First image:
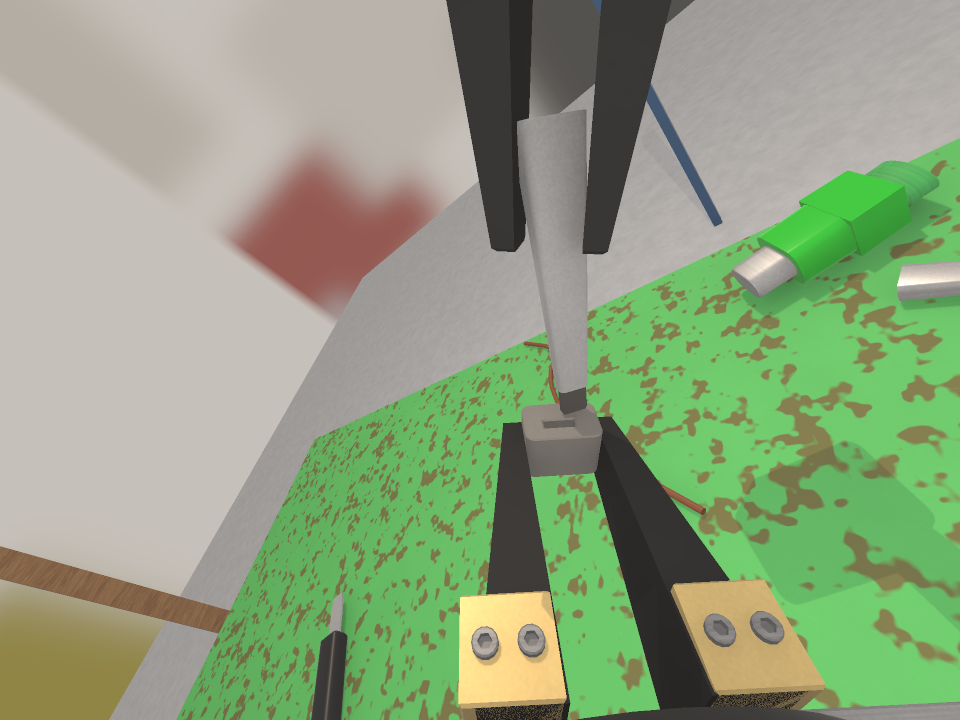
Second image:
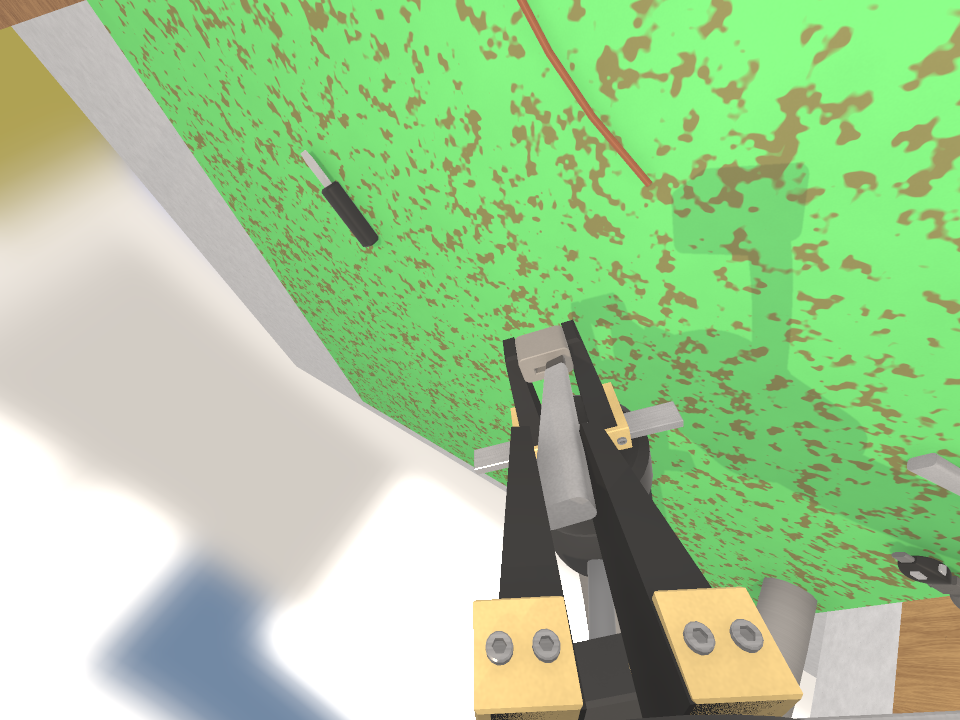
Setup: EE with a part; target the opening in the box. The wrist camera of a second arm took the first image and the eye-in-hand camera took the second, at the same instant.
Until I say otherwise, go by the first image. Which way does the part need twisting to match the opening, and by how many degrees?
Clockwise, 15°
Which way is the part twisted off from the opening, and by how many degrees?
Counterclockwise, 15°
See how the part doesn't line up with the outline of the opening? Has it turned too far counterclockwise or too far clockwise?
counterclockwise
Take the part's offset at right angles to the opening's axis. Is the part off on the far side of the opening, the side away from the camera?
Yes
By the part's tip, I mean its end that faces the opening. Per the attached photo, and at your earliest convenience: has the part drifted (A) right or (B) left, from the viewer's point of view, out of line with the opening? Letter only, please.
A
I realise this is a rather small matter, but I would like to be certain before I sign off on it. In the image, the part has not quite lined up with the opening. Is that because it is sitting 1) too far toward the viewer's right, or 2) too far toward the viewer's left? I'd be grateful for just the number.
1
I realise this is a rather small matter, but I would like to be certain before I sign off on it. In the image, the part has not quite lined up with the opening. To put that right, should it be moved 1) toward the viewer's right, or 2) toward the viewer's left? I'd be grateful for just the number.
2
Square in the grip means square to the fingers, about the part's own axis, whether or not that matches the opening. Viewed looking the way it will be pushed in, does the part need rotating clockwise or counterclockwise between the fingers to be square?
clockwise
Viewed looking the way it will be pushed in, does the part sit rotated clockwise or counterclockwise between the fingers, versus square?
counterclockwise
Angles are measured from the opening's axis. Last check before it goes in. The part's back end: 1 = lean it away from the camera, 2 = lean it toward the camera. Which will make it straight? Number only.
2
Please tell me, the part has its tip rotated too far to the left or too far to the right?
Too far to the right.
